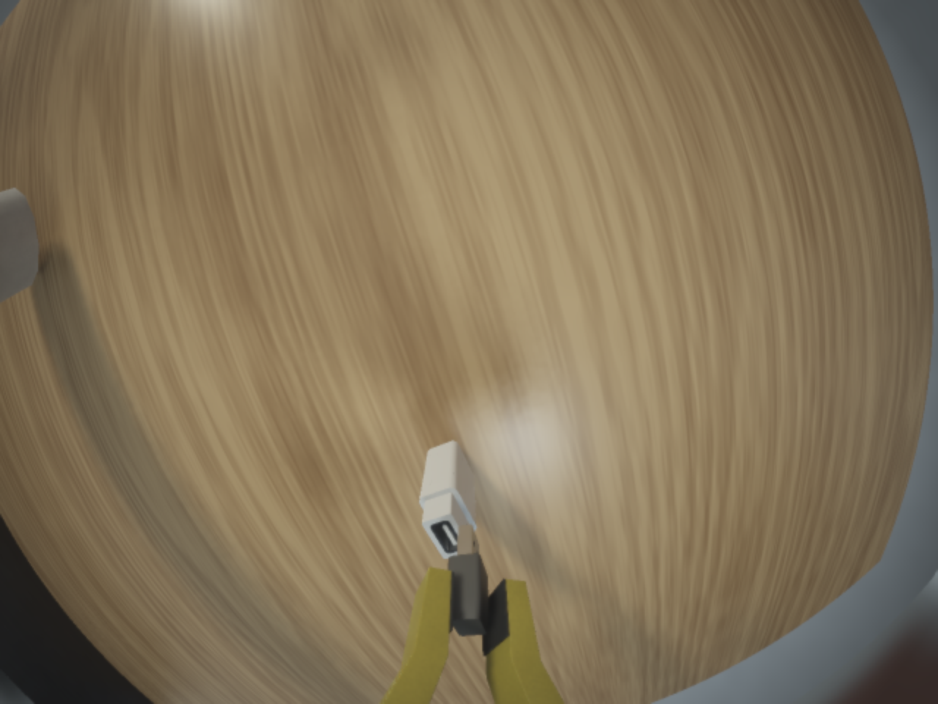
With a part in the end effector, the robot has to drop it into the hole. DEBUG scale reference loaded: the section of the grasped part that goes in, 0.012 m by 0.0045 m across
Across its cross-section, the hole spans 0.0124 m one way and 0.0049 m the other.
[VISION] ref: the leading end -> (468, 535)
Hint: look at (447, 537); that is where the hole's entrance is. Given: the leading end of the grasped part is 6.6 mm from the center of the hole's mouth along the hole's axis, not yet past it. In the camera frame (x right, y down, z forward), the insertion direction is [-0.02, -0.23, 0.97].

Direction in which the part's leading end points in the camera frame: [0.00, -0.45, 0.89]
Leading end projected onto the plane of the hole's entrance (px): (468, 522)
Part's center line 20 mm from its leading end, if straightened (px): (469, 579)
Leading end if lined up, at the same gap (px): (446, 550)

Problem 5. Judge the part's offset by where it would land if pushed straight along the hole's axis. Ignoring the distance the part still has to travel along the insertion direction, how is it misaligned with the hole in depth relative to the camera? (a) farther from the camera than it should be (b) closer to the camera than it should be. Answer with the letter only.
b

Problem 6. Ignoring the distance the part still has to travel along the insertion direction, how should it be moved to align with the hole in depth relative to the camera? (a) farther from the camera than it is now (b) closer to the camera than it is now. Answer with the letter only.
a

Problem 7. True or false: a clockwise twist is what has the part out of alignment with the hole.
True

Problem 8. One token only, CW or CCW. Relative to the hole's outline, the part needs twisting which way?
CCW

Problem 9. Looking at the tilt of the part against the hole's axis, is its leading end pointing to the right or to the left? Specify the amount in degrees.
1 degree right

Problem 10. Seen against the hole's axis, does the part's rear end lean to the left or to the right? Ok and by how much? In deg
1 degree left

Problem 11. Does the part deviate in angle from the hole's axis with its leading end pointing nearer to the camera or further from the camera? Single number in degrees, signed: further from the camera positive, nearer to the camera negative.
-14

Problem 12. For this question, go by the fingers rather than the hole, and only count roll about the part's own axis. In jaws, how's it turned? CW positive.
-30°

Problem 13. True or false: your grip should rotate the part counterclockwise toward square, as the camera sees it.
False

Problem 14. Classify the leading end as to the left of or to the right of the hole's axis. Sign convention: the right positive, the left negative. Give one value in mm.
7.0

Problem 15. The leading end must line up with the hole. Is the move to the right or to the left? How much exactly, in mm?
7.0 mm left
